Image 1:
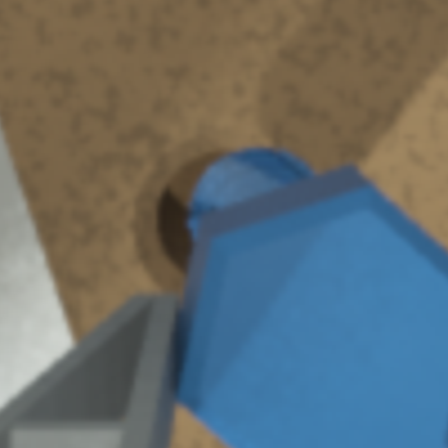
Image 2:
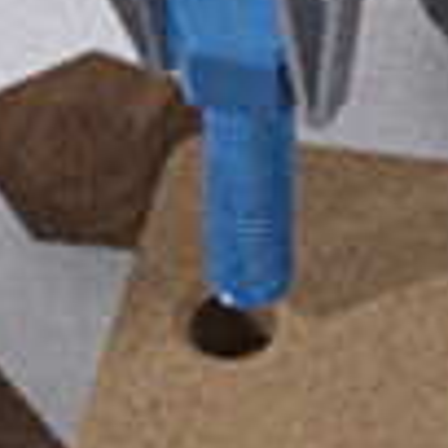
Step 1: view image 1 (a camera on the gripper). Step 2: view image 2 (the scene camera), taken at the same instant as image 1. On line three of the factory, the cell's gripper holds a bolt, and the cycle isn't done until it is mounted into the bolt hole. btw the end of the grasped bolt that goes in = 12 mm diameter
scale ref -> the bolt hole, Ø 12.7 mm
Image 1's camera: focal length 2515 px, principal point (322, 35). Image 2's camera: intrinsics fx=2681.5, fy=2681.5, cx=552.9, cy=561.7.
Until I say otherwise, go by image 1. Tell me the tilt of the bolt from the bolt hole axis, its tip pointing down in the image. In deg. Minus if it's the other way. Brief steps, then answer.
Tip at (257, 214)
50 mm back along its center line: (334, 345)
If it were straight, that would be at (275, 387)
The difference has a component of 40.3 px up in the image
At about 14.91 px/mm, that's 40.3 / 14.91 = 2.7 mm
Its back end leans asin(2.7 / 50) = 3° that way, so its tip points down in the image
Answer: 3
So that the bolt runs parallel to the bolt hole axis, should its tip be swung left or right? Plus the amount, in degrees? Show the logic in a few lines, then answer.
Tip at (257, 214)
50 mm back along its center line: (334, 345)
If it were straight, that would be at (275, 387)
The difference has a component of 58.4 px right
At about 15.4 px/mm, that's 58.4 / 15.4 = 3.8 mm
Its back end leans asin(3.8 / 50) = 4° that way, so its tip points left
Answer: right, 4°
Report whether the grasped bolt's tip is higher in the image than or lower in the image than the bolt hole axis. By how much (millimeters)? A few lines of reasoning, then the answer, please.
Tip at (257, 214), bolt hole at (228, 224)
Gap along the axis ≈ 6.7 mm
Pushed straight in, it lands at (256, 196)
Its miss has a component of 27.6 px up in the image
Scale that way ≈ 11.21 px/mm
Offset = 27.6 / 11.21 = 2.5 mm
Answer: higher, 2.5 mm
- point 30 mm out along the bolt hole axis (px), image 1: (233, 315)
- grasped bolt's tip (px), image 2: (251, 278)
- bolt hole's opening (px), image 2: (231, 316)
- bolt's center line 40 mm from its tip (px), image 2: (250, 69)
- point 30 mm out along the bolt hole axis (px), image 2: (208, 169)
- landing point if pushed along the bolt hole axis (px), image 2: (255, 309)
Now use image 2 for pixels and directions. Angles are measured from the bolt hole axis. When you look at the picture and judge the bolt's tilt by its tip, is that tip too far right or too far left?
The tip is too far left.
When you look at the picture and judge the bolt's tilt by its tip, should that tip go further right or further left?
The tip should go further right.
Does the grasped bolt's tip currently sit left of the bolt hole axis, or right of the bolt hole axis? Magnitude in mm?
right, 3.4 mm
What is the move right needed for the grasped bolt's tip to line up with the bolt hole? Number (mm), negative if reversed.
-3.4
